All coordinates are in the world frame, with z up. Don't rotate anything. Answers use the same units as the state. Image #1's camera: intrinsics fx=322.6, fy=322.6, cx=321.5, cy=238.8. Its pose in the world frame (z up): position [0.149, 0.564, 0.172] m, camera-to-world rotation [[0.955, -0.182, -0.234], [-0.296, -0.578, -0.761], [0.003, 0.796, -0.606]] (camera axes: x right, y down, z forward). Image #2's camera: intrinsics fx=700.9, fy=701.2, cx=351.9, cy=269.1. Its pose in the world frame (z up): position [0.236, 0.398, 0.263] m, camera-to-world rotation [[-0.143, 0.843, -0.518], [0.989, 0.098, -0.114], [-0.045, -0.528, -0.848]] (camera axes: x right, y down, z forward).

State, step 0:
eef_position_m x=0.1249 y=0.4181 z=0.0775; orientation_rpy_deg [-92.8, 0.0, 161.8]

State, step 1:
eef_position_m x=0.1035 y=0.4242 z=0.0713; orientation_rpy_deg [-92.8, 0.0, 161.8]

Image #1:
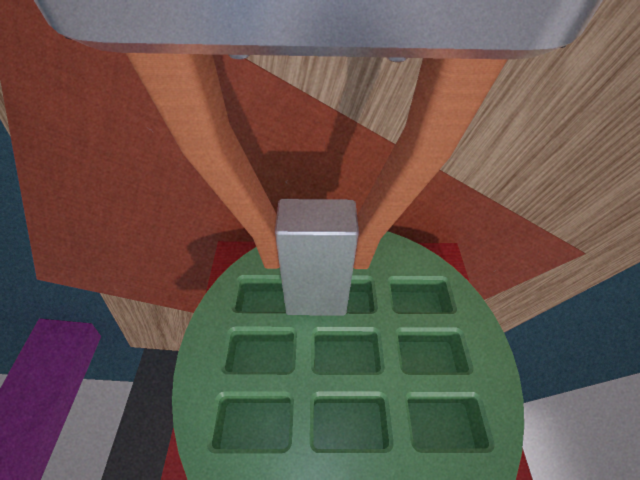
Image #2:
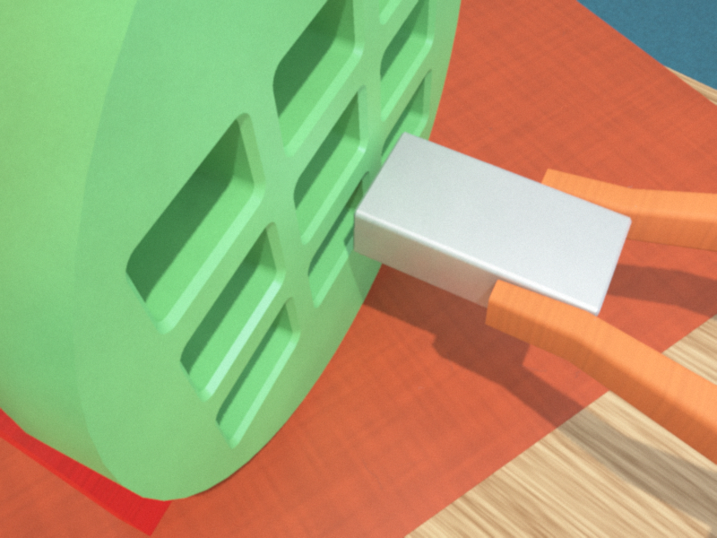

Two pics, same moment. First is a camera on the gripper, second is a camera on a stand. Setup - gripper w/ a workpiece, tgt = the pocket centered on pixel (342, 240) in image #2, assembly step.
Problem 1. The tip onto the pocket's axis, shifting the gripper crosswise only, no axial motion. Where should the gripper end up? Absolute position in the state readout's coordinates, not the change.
x=0.1219 y=0.4181 z=0.0646
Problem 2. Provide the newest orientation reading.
[-92.8, 0.0, 161.8]
